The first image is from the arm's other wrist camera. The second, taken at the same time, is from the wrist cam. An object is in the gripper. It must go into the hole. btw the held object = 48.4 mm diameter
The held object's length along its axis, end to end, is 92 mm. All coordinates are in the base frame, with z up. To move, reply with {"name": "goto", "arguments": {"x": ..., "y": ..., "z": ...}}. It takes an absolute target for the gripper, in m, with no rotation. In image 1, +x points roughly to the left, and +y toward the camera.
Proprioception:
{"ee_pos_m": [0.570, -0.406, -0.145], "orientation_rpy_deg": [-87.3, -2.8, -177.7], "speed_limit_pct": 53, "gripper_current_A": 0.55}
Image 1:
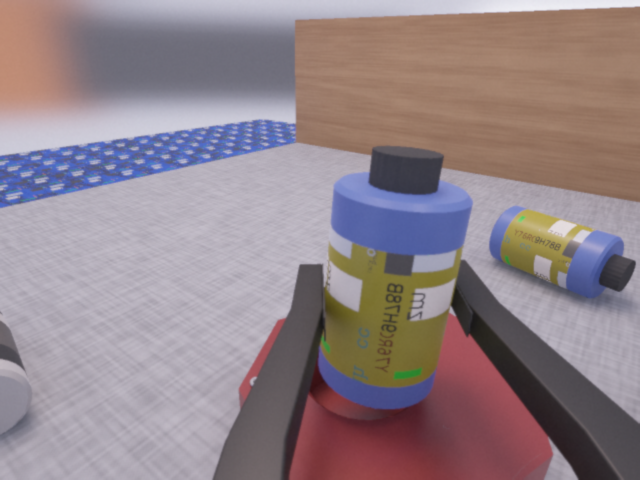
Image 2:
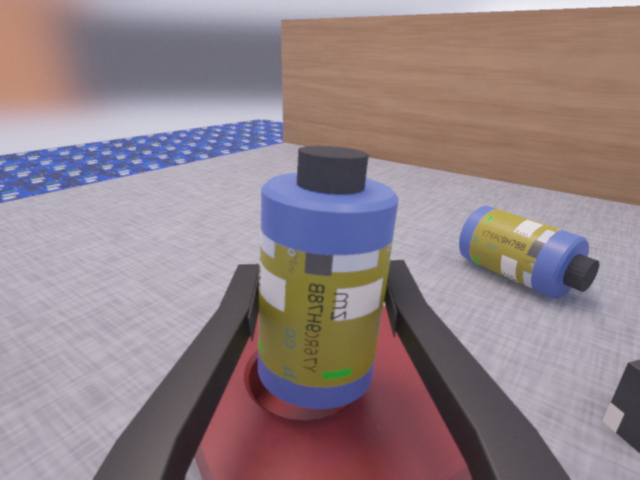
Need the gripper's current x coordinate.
0.570 m
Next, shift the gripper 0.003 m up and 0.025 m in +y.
{"name": "goto", "arguments": {"x": 0.570, "y": -0.381, "z": -0.142}}
